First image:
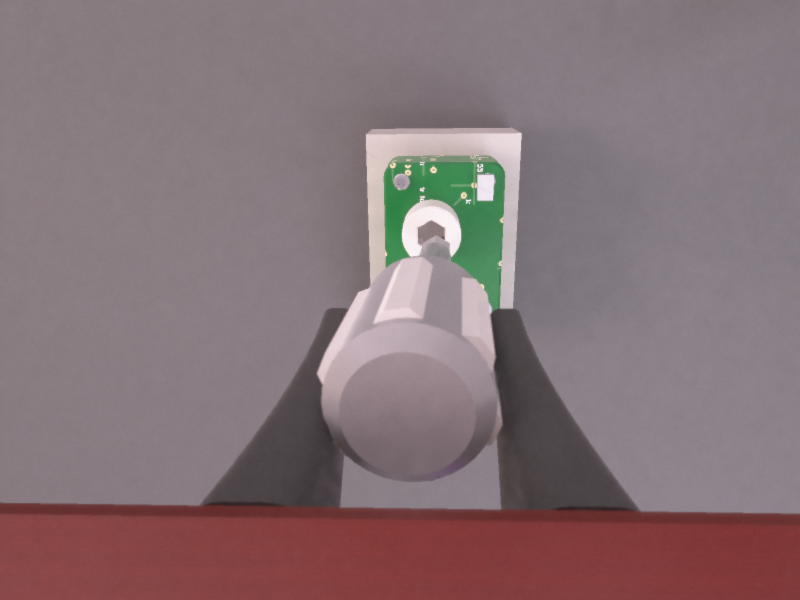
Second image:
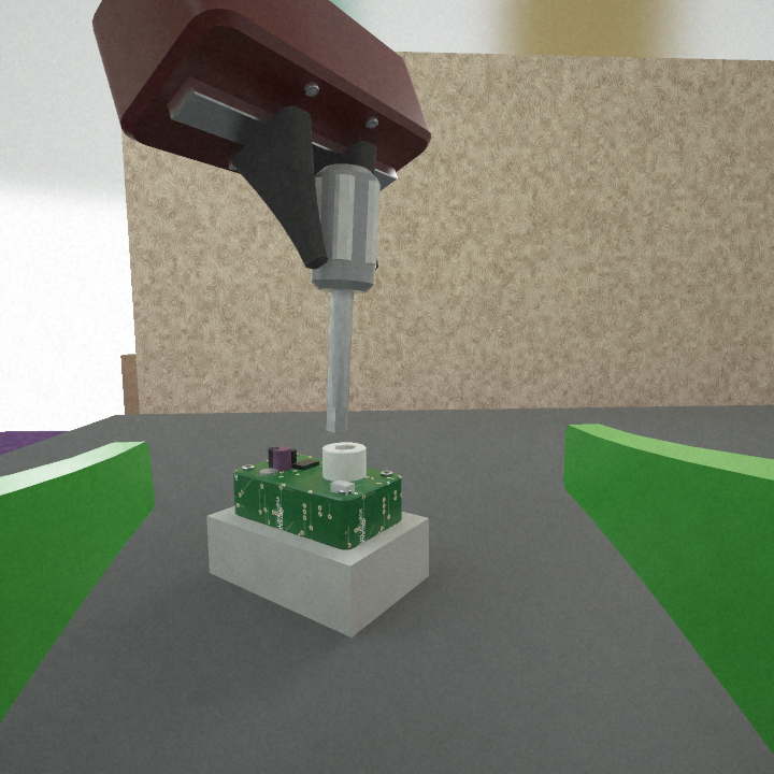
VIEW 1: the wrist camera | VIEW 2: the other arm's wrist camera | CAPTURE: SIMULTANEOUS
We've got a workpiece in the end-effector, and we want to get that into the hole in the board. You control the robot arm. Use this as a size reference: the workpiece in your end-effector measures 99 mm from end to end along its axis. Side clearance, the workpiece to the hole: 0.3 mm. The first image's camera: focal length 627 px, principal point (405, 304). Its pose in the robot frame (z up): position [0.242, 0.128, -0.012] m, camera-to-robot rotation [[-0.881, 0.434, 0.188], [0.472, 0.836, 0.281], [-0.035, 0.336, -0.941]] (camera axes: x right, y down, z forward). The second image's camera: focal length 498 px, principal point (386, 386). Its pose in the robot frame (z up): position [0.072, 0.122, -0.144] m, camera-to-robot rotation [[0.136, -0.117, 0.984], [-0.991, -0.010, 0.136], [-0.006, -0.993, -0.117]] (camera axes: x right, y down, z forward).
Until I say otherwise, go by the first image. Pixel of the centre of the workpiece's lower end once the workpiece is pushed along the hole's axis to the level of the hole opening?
(436, 244)
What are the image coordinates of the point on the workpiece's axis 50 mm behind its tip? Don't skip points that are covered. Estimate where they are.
(426, 303)
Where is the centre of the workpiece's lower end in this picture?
(436, 249)
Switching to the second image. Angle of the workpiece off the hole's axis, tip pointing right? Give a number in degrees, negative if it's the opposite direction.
-3
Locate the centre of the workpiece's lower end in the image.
(336, 431)
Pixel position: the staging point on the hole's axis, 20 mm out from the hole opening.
(343, 397)
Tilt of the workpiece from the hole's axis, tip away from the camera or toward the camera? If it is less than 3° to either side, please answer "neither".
neither
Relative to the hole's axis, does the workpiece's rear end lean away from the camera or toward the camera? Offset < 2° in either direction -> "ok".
ok
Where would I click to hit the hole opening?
(344, 447)
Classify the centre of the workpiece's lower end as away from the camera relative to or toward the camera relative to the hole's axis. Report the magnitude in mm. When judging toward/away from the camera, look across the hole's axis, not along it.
away, 0.6 mm
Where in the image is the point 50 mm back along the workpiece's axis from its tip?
(341, 303)
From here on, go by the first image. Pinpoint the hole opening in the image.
(431, 236)
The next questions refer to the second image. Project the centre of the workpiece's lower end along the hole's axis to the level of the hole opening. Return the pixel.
(337, 446)
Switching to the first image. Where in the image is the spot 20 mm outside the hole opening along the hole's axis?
(431, 254)
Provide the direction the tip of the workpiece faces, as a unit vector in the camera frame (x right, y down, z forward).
[0.09, -0.31, 0.95]
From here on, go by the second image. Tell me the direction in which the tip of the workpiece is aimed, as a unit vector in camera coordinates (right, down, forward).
[-0.05, 0.99, 0.09]
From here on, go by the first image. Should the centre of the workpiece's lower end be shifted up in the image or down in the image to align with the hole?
up
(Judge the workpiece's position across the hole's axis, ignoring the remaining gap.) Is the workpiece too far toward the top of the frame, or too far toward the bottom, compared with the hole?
Too far toward the bottom
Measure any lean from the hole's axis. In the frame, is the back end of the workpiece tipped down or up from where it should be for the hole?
up
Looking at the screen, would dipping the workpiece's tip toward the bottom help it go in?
No
